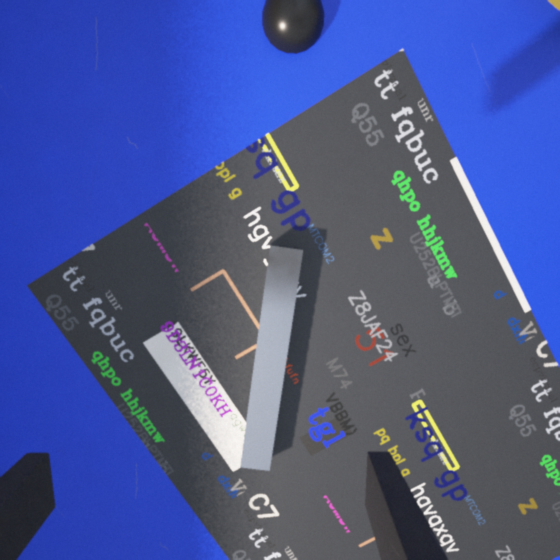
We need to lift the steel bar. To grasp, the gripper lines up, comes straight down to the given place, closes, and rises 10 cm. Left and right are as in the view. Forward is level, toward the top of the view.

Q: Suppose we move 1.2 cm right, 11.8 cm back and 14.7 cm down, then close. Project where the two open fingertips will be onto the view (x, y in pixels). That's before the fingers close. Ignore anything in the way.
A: (203, 483) and (329, 483)

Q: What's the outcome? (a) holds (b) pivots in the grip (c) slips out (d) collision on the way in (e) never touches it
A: e
